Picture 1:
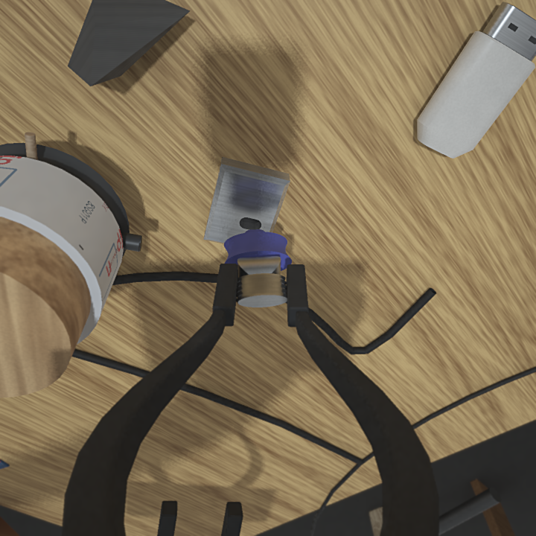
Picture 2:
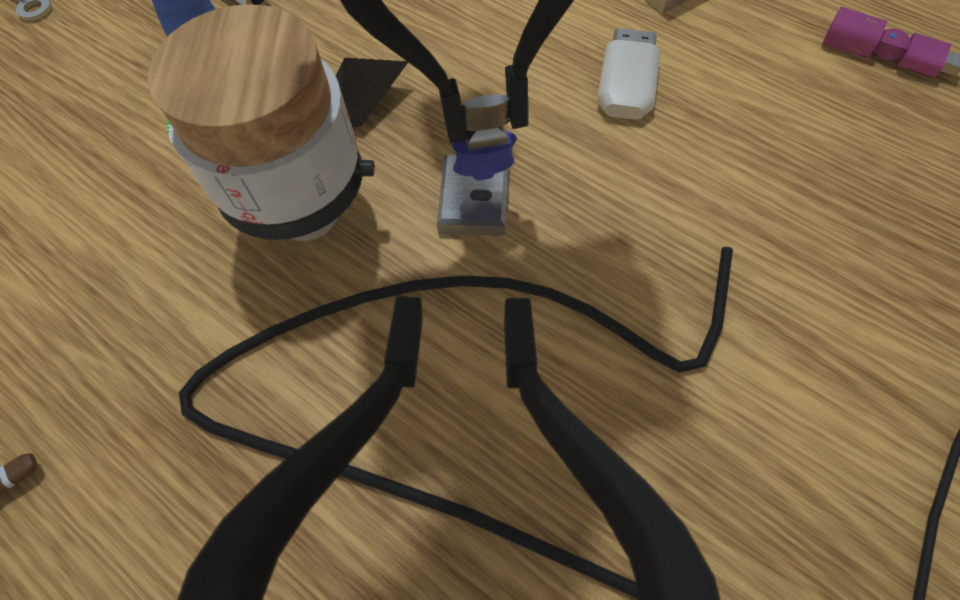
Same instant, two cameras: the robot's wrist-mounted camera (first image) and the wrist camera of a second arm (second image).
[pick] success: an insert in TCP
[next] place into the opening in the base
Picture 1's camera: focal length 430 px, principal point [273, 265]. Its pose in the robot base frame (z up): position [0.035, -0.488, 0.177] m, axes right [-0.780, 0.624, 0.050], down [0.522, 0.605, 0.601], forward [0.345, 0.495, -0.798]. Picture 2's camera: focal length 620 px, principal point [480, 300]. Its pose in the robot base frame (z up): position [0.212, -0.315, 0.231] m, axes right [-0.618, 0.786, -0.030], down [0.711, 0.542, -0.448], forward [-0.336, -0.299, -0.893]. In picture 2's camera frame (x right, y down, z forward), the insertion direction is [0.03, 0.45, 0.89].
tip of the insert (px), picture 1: [254, 234]
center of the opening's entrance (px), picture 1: [250, 224]
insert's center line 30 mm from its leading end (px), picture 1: [260, 282]
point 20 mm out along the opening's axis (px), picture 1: [250, 251]
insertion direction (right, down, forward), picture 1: [-0.05, -0.60, 0.80]
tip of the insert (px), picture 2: [483, 174]
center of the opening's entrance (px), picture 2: [480, 195]
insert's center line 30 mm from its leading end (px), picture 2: [485, 121]
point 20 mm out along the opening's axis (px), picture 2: [479, 163]
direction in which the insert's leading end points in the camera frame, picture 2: [-0.02, 0.46, 0.89]
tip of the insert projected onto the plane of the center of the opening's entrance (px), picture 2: [484, 191]
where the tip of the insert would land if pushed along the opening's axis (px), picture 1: [254, 220]
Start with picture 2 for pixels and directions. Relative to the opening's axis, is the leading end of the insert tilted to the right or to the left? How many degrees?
left, 3°
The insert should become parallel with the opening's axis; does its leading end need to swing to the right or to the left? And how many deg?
right, 3°
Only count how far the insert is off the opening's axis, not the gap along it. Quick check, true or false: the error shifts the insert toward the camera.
False
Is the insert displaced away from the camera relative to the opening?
Yes
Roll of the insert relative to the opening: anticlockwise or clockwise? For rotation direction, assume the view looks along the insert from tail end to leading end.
anticlockwise
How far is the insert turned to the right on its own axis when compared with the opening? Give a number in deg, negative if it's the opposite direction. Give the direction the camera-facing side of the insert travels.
16
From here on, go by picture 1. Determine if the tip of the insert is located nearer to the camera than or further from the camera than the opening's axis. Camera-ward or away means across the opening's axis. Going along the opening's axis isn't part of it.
nearer
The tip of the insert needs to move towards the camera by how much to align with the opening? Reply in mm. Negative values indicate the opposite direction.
-1.7
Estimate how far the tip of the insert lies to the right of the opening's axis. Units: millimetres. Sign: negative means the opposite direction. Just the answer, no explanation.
1.7
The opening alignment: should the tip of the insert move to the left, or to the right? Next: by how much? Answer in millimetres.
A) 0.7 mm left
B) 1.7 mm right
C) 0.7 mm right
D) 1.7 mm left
D
